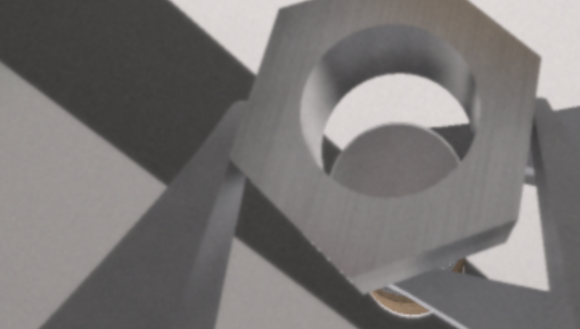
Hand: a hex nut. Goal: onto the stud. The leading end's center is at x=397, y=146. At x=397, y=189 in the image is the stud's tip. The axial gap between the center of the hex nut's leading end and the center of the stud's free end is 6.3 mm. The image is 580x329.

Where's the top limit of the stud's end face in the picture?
x=398, y=124
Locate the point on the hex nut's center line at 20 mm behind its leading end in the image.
x=390, y=106
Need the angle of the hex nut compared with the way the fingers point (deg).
63°
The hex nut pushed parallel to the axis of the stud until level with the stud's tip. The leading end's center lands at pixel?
x=399, y=156
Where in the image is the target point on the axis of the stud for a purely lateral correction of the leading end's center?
x=395, y=180
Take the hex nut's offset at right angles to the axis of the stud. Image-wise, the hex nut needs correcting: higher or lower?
Lower
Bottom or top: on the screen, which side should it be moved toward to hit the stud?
bottom
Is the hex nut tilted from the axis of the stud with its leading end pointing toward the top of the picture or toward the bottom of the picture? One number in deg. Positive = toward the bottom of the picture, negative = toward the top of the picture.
0
